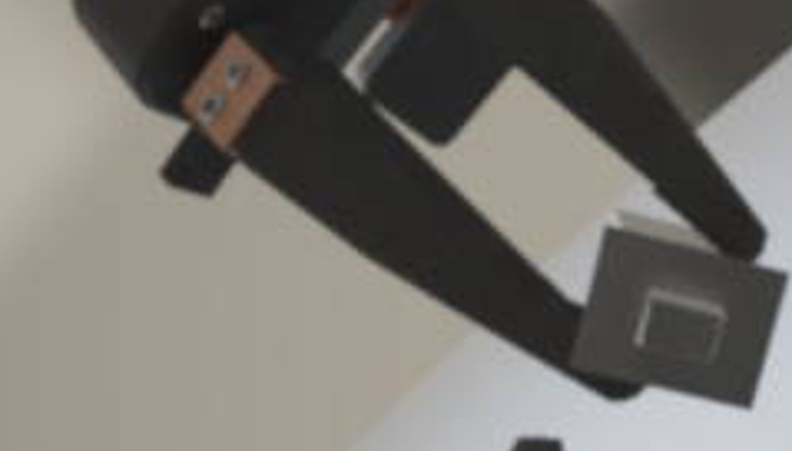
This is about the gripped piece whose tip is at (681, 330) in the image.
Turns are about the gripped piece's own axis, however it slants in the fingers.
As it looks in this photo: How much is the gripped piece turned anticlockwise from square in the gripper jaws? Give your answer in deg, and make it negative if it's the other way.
25.7
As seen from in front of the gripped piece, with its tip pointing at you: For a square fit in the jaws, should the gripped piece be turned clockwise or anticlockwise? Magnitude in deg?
clockwise, 25.7°
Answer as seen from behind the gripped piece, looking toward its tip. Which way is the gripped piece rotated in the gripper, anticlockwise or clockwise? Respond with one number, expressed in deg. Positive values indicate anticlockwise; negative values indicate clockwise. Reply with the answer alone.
-25.7
